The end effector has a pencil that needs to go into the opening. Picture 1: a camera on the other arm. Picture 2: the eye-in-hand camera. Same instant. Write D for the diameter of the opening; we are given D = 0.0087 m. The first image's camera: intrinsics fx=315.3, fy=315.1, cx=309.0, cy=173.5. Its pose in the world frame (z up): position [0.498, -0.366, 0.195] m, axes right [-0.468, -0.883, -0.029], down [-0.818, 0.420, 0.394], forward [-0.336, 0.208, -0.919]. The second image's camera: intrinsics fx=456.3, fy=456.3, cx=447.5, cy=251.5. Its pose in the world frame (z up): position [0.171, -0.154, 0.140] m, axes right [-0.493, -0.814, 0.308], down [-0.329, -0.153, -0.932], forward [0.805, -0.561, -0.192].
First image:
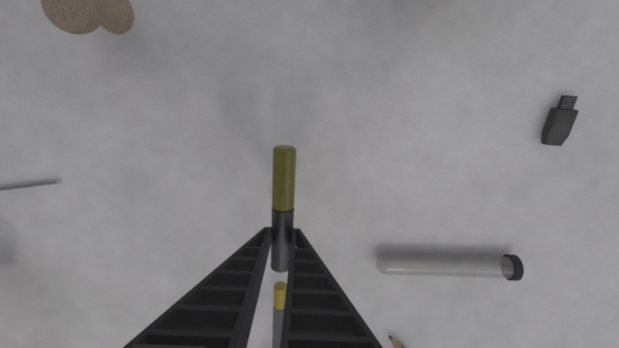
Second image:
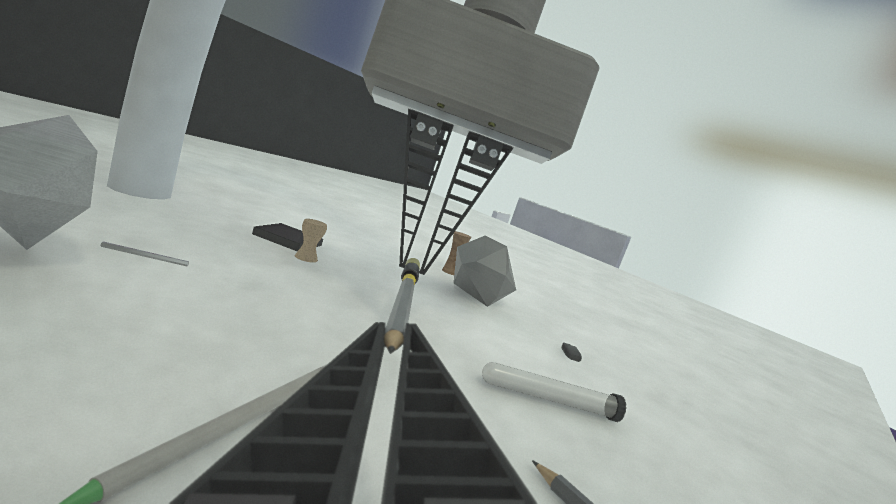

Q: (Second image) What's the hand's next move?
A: It's lined up and straight, so guide it straight in.
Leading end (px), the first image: (280, 284)
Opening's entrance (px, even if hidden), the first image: (281, 266)
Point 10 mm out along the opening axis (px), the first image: (280, 283)
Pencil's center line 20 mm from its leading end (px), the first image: (279, 315)
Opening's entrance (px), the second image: (409, 277)
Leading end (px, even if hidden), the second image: (409, 280)
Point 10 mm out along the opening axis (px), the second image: (409, 279)
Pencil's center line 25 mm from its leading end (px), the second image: (407, 287)
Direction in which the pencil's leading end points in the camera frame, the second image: [-0.05, -0.09, 0.99]
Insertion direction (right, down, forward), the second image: [-0.04, -0.09, 0.99]
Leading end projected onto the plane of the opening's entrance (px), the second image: (409, 277)
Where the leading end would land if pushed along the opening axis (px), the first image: (281, 266)

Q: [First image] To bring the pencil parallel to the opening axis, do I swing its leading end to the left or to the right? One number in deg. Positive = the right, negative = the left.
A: 0.0
